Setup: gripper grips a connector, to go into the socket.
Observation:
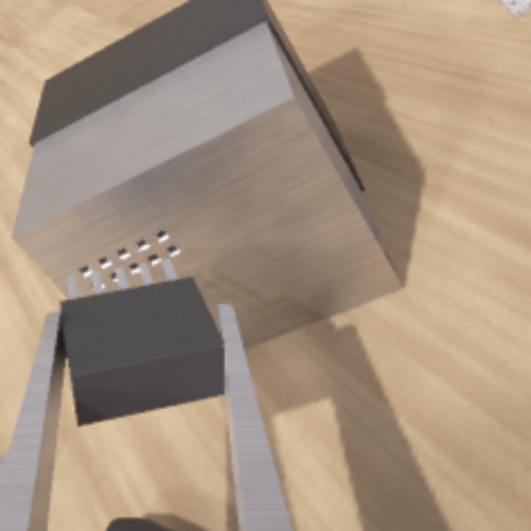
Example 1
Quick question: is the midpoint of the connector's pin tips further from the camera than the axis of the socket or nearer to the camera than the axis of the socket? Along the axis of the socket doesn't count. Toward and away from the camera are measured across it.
Nearer
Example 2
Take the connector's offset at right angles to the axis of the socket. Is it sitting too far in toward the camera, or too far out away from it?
Too far in toward the camera
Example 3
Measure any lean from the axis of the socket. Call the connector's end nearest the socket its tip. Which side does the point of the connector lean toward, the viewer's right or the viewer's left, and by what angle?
The viewer's left, 11°
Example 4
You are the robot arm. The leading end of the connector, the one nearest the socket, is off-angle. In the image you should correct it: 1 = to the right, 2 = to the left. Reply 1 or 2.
1
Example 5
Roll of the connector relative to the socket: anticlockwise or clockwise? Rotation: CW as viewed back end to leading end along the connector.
Clockwise
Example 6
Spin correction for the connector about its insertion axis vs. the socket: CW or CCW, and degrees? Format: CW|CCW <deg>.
CCW 28
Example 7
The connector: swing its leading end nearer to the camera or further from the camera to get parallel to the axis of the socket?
Nearer
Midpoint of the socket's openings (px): (128, 260)
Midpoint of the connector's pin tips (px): (120, 281)
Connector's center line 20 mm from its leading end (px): (138, 341)
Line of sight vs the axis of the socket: 43°
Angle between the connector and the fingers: 16°
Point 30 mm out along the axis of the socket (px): (125, 370)
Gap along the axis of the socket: 10.8 mm
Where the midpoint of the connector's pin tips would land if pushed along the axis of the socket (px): (121, 246)
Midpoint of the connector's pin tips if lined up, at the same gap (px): (127, 295)
